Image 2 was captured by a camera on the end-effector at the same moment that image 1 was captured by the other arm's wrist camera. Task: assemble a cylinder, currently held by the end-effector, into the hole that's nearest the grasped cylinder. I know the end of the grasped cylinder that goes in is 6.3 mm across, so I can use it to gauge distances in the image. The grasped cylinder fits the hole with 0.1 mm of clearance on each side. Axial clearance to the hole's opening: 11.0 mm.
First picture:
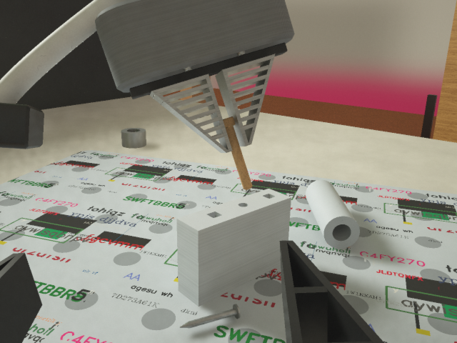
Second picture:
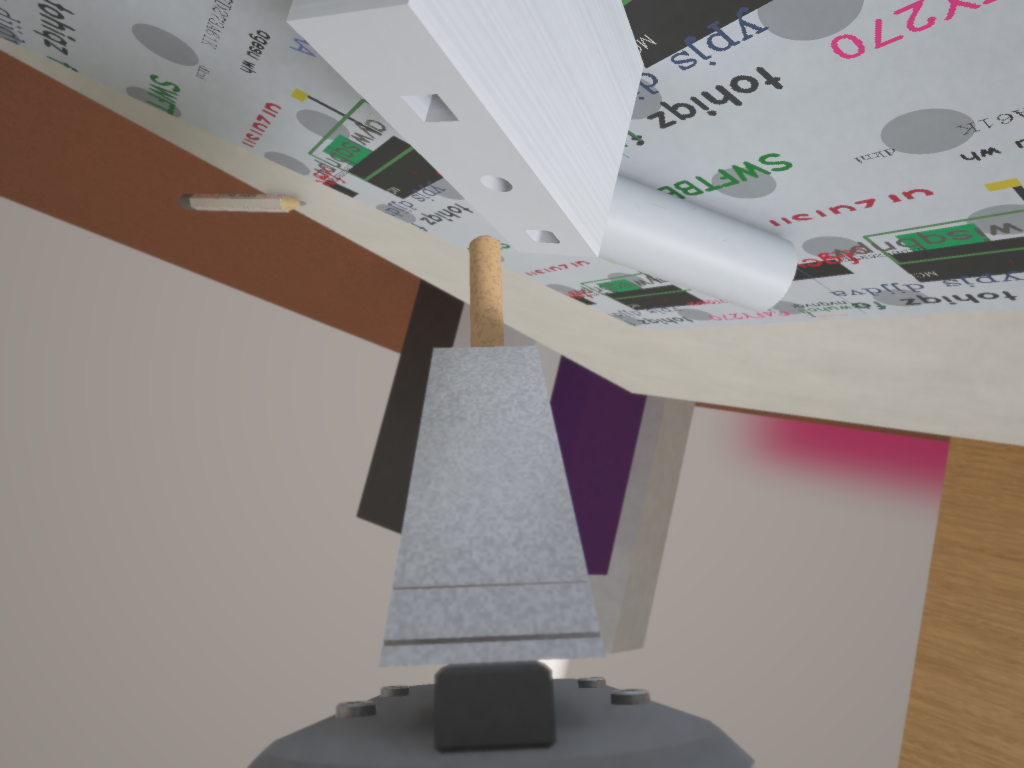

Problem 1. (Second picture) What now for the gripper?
Tilt the cylinder's rear end 13° left and 18° away from the camera, pivoting on its leading end. Move the cylinder 1 mm left and 3 mm towards the camera. Then push it straight in.
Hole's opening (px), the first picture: [243, 204]
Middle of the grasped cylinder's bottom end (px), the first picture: [248, 188]
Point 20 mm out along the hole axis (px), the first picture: [244, 176]
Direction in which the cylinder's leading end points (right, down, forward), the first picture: [0.31, 0.94, 0.12]
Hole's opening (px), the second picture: [496, 183]
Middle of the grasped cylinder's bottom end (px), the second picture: [484, 241]
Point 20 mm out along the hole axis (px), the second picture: [471, 278]
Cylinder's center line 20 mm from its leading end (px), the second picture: [487, 330]
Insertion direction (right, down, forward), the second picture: [0.24, -0.96, 0.12]
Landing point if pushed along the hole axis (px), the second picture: [497, 191]
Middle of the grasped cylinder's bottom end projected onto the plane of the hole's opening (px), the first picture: [247, 204]
